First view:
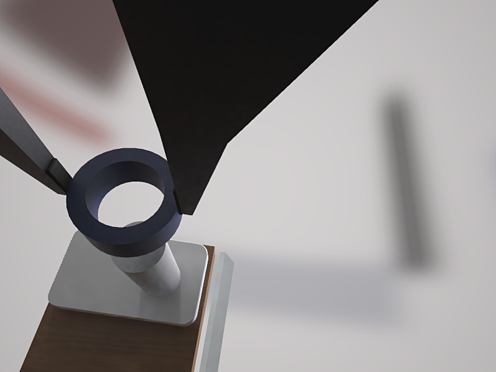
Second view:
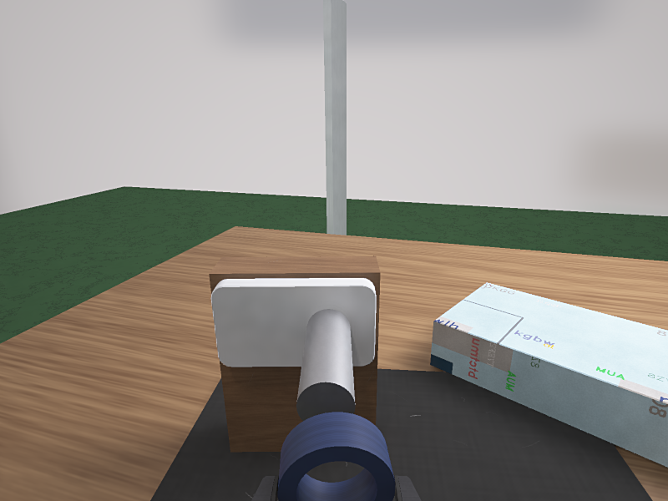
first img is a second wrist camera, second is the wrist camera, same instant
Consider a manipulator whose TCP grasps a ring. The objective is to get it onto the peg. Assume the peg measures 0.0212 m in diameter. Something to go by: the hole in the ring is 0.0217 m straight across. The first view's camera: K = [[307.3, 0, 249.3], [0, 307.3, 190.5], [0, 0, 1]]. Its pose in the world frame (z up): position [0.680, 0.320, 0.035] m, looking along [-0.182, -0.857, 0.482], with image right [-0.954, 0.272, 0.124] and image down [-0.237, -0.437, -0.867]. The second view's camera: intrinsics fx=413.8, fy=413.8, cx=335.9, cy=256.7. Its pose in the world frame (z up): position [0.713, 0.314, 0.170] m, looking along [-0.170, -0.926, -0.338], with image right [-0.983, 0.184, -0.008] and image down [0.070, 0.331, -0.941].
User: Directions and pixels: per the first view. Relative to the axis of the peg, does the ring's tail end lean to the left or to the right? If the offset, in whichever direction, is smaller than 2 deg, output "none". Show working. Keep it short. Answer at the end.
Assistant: Leading end at (133, 210)
10 mm back along its center line: (127, 196)
If it were straight, that would be at (125, 196)
The difference has a component of 2.2 px to the right
At about 3.43 px/mm, that's 2.2 / 3.43 = 0.6 mm
Its tail end leans asin(0.6 / 10) = 3° that way, so its leading end points to the left
Answer: Right

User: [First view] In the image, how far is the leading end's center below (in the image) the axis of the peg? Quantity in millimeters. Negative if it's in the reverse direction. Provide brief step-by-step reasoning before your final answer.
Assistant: Leading end at (133, 210), peg at (138, 245)
Gap along the axis ≈ 26.0 mm
Pushed straight on, it lands at (149, 237)
Its miss has a component of 8.9 px toward the top of the picture
Scale that way ≈ 2.44 px/mm
Offset = 8.9 / 2.44 = 3.6 mm
Answer: -3.6

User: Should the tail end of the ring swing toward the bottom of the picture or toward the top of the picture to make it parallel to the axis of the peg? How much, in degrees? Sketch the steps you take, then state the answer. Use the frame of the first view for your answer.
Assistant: Leading end at (133, 210)
10 mm back along its center line: (127, 196)
If it were straight, that would be at (125, 196)
The difference has a component of 0.2 px toward the bottom of the picture
At about 3.03 px/mm, that's 0.2 / 3.03 = 0.1 mm
Its tail end leans asin(0.1 / 10) = 1° that way, so its leading end points toward the top of the picture
Answer: 1 deg up

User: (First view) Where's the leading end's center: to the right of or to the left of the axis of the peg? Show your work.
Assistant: Leading end at (133, 210), peg at (138, 245)
Gap along the axis ≈ 26.0 mm
Pushed straight on, it lands at (149, 237)
Its miss has a component of 9.3 px to the right
Scale that way ≈ 2.57 px/mm
Offset = 9.3 / 2.57 = 3.6 mm
Answer: Right
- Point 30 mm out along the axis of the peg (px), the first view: (116, 215)
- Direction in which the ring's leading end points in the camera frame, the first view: [-0.16, 0.46, 0.87]
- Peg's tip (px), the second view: (325, 406)
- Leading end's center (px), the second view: (334, 454)
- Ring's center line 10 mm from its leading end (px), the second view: (336, 483)
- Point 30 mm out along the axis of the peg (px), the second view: (323, 476)
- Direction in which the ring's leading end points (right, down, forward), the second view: [-0.06, -0.33, 0.94]
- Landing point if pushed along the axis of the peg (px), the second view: (334, 397)

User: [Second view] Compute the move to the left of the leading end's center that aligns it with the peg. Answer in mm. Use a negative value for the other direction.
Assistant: +3.0

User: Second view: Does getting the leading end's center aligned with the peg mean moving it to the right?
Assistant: No
